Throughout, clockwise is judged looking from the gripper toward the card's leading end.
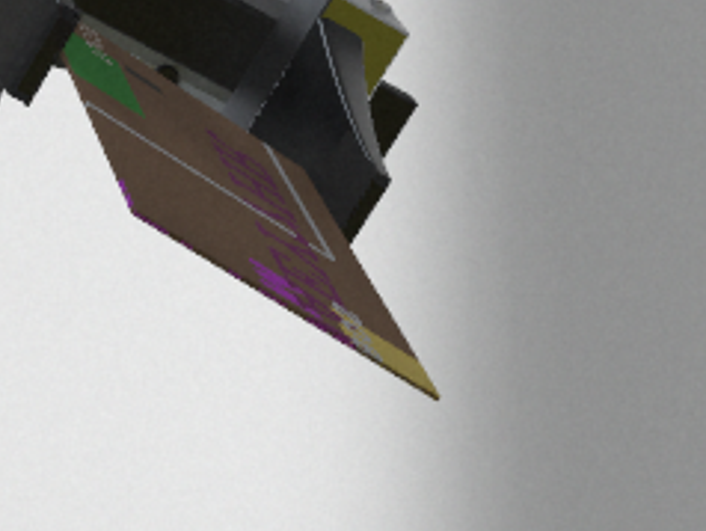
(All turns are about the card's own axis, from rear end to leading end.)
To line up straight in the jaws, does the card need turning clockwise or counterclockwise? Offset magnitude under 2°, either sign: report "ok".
Clockwise
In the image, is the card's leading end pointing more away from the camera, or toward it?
Toward
